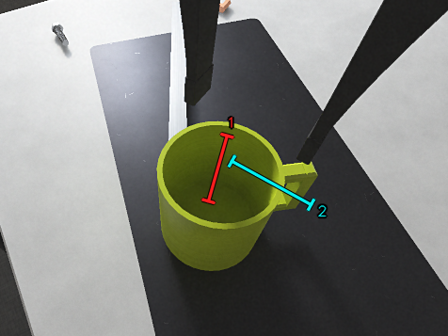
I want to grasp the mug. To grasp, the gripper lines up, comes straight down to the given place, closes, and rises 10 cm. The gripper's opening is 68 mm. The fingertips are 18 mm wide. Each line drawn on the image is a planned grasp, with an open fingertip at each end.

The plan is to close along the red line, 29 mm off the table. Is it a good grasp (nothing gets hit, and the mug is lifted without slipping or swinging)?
Yes
